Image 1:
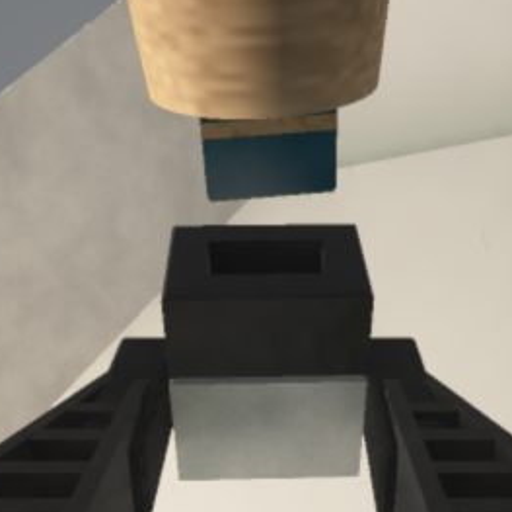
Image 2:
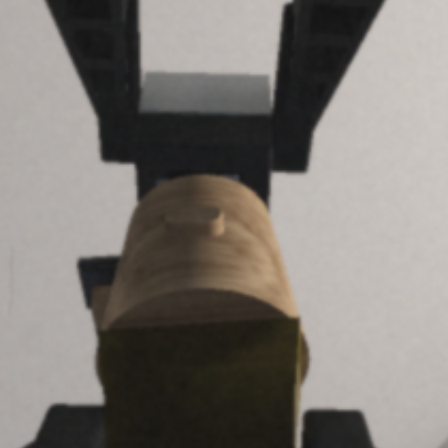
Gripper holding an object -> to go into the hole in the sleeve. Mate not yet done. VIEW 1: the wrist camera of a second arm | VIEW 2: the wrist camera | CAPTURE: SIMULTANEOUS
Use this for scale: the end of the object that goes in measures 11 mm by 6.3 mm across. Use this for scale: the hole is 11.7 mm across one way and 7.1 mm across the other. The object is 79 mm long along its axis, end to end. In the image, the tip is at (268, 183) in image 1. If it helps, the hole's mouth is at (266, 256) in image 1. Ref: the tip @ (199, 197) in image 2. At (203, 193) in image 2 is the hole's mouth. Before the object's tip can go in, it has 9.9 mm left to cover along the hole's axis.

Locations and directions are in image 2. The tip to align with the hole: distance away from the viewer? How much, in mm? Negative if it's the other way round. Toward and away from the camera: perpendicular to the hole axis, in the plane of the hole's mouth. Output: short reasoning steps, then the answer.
Image 2: tip at (199, 197), hole at (203, 193)
Image 1: tip at (268, 183), hole at (266, 256)
Let g be the gap along the axis, d the offset away from image 2's camera, and s the offset to the right in image 2
s ≈ -0.5 mm
In image 2 it looks 0.6 mm out along the axis: 0.51 g + 0.86 d = 0.6
In image 1 it looks 6.3 mm out along the axis: 0.88 g + 0.47 d + 0.02 s = 6.3
Solving: g = 9.9 mm, d = -5.2 mm
Final answer: 5.2

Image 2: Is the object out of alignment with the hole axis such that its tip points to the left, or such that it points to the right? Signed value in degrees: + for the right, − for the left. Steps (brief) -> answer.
Tip at (199, 197)
30 mm back along its center line: (202, 344)
If it were straight, that would be at (191, 340)
The difference has a component of 11.4 px to the right
At about 8.85 px/mm, that's 11.4 / 8.85 = 1.3 mm
Its tail end leans asin(1.3 / 30) = 2° that way, so its tip points to the left
Final answer: -2

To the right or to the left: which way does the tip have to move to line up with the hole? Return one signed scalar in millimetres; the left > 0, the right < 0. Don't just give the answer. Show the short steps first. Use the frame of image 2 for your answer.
Tip at (199, 197), hole at (203, 193)
Gap along the axis ≈ 9.9 mm
Pushed straight in, it lands at (201, 161)
Its miss has a component of 3.3 px to the left
Scale that way ≈ 6.89 px/mm
Offset = 3.3 / 6.89 = 0.5 mm
Final answer: -0.5

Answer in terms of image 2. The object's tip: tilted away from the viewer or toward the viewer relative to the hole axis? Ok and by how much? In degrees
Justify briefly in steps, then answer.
Tip at (199, 197)
30 mm back along its center line: (202, 344)
If it were straight, that would be at (191, 340)
The difference has a component of 4.0 px away from the viewer
At about 6.85 px/mm, that's 4.0 / 6.85 = 0.6 mm
Its tail end leans asin(0.6 / 30) = 1° that way, so its tip points toward the viewer
Final answer: Toward, 1°
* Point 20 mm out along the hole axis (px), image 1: (264, 45)
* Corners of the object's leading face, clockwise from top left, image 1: (207, 175), (322, 166), (333, 192), (210, 202)
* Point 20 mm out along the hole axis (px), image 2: (199, 273)
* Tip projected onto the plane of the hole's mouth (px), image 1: (269, 282)

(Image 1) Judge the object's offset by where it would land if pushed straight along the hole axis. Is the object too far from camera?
No

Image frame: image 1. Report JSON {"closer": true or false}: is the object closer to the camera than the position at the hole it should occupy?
{"closer": true}
